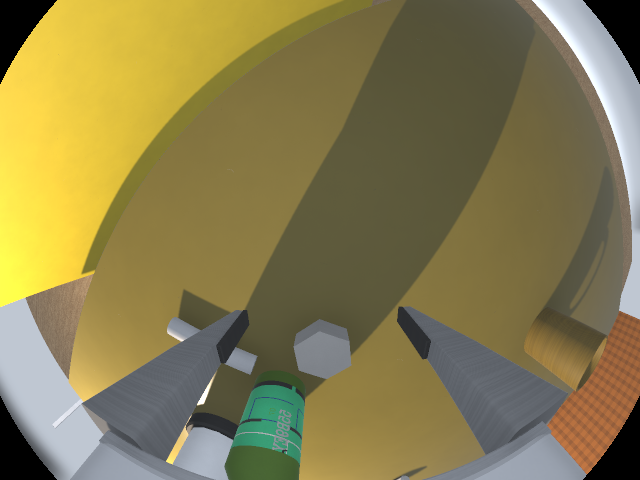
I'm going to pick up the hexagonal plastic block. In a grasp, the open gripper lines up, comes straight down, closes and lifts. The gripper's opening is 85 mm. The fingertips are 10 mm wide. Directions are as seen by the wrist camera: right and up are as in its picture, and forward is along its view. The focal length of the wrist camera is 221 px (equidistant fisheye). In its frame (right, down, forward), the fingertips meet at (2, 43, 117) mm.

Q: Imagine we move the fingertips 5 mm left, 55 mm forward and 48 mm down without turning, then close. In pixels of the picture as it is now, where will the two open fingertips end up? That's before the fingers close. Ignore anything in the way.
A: (266, 346) and (365, 345)

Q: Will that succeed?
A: Yes

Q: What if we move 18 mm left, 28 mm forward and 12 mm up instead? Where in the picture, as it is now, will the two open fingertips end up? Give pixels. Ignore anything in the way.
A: (235, 286) and (359, 285)

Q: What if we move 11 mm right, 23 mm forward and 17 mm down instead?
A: (276, 329) and (399, 325)
